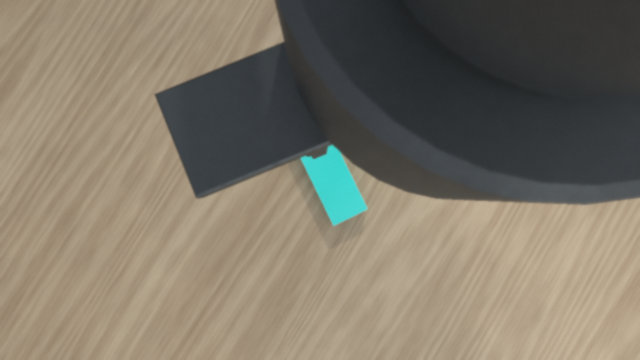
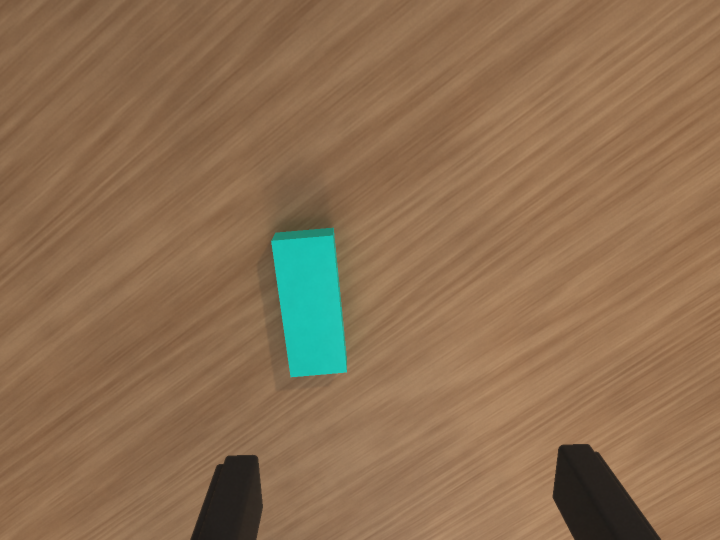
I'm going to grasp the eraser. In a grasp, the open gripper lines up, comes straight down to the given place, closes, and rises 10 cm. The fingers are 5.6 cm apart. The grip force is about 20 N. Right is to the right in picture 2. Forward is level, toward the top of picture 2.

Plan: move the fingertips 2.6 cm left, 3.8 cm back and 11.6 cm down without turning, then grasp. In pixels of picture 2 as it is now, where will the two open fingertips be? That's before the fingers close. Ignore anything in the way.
[246, 364] and [378, 360]

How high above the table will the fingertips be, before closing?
0.6 cm

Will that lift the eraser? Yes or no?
Yes
